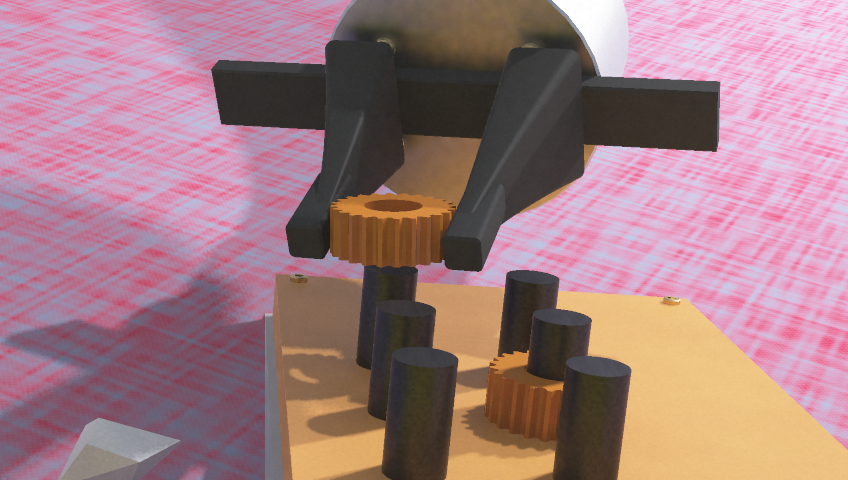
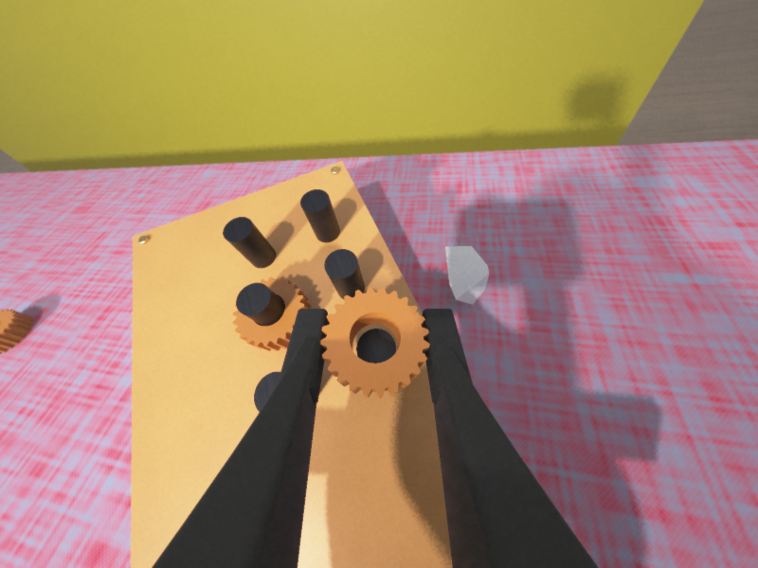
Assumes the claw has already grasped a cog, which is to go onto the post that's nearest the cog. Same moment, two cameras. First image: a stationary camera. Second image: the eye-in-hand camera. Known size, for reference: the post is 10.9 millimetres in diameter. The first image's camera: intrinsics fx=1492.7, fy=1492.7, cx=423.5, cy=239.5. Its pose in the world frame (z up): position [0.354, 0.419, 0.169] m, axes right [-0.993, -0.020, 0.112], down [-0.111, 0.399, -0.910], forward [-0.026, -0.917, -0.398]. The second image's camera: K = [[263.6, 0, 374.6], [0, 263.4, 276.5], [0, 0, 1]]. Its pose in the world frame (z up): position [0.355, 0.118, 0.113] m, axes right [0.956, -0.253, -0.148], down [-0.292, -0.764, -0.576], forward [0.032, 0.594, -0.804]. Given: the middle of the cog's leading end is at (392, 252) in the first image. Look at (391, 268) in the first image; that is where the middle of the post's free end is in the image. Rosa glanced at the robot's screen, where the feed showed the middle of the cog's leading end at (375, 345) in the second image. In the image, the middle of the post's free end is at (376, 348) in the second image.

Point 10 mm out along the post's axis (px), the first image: (395, 219)
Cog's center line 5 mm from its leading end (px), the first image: (392, 228)
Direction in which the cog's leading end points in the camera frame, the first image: [-0.02, 0.97, 0.23]
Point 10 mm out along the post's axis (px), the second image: (373, 340)
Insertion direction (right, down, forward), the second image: [0.08, 0.43, 0.90]
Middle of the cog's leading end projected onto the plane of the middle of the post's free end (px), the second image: (376, 348)
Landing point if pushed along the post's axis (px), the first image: (391, 268)

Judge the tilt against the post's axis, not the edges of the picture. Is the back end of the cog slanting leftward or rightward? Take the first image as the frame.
It slants leftward.

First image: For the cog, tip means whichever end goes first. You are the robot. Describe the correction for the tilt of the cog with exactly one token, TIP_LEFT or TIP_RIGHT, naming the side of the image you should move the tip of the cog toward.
TIP_LEFT

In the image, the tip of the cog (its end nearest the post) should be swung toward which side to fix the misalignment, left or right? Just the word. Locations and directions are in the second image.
right

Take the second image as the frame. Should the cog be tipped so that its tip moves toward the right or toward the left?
Its tip should move toward the right.
